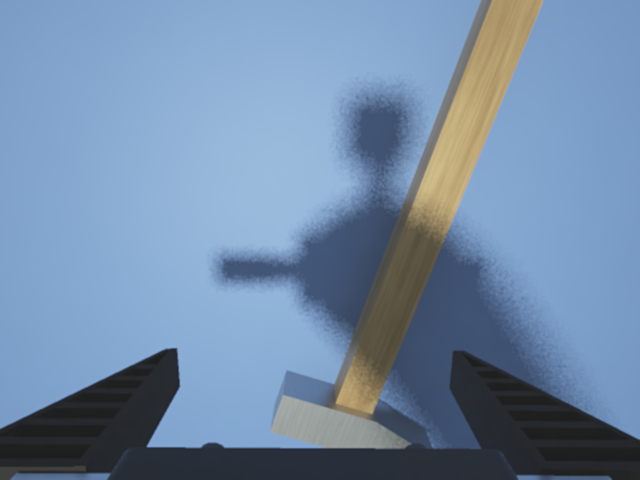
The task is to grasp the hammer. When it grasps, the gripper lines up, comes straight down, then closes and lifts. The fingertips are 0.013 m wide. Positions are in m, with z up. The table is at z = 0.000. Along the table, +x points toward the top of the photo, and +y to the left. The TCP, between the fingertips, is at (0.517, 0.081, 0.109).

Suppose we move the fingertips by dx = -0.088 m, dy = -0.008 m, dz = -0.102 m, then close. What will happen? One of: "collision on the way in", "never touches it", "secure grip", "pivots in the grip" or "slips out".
secure grip

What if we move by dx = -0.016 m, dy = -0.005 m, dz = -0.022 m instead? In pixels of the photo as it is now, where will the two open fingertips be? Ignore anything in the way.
(215, 373) and (440, 374)

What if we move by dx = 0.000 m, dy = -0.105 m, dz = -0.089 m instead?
(434, 276) and (589, 278)

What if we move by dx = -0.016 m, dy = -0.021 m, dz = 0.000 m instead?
(248, 412) and (512, 413)
